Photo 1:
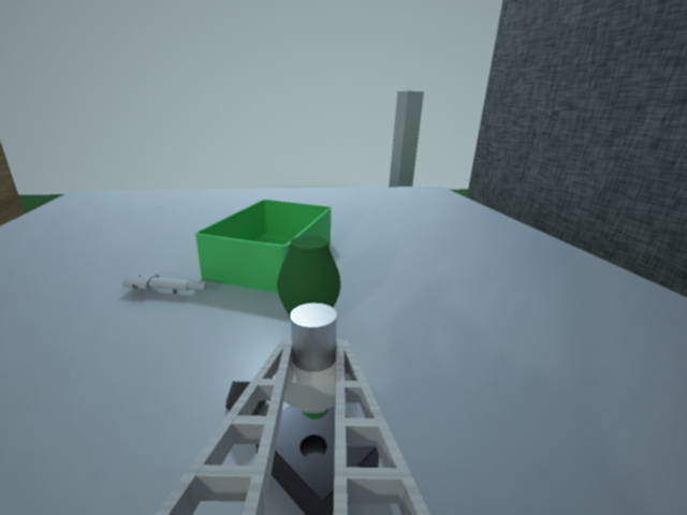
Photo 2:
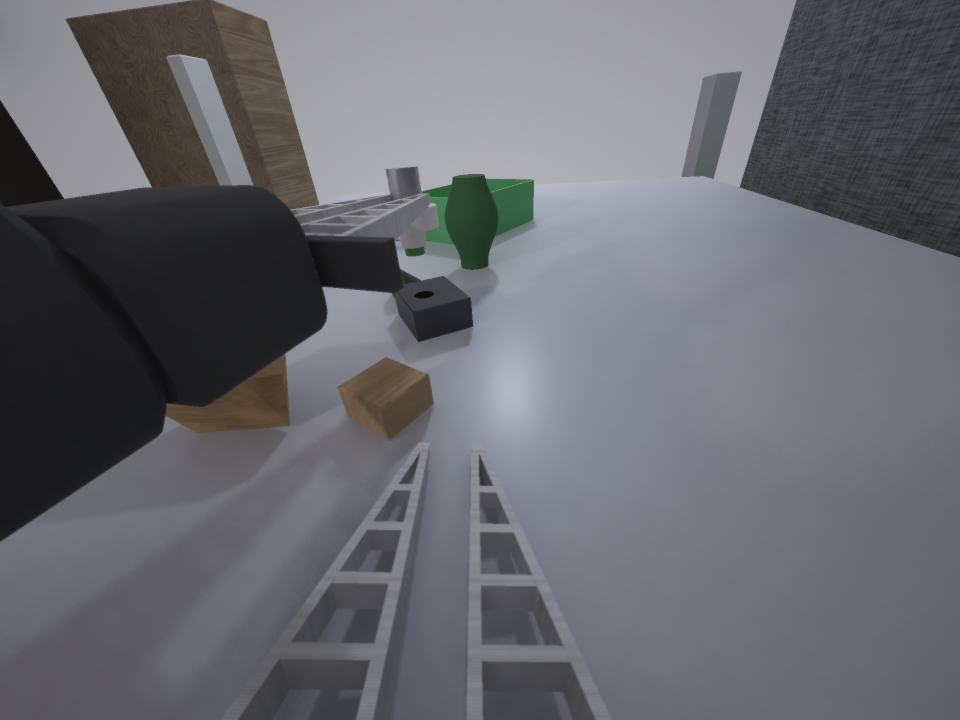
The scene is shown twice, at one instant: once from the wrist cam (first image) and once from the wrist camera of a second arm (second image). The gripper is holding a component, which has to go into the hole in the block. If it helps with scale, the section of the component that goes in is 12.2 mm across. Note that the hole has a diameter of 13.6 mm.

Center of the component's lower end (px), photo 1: x=315, y=409
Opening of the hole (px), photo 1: x=313, y=446
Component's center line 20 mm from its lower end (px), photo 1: x=314, y=372
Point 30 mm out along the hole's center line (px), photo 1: x=313, y=400
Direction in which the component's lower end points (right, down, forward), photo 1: [-0.02, 0.93, 0.36]
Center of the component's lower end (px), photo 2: x=415, y=254
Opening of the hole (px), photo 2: x=424, y=294
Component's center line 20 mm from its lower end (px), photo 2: x=410, y=220
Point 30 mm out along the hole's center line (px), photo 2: x=417, y=251
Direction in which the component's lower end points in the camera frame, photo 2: [0.07, 0.86, 0.50]
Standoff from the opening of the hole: 29 mm
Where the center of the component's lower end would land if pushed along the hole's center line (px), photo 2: x=422, y=297
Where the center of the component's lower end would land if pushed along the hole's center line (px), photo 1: x=314, y=454

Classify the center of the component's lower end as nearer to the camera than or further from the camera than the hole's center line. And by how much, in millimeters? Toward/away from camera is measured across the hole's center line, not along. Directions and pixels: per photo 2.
4 mm nearer

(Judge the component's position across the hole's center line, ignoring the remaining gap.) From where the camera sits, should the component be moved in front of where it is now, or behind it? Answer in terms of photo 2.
behind

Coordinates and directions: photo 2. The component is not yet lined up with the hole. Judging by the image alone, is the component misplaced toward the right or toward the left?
Toward the left

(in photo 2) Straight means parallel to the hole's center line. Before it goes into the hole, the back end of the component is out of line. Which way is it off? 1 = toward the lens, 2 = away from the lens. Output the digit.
2

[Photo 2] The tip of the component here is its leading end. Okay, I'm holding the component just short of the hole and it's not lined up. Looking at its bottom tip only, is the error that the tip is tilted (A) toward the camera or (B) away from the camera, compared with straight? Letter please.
A

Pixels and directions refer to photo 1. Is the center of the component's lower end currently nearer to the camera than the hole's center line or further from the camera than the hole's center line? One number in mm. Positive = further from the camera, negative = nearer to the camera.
-4

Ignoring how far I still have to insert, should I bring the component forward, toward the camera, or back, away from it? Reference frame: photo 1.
I should bring it back.

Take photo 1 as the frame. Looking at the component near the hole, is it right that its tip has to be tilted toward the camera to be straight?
No

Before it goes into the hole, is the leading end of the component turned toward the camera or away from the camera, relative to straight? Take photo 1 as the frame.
toward
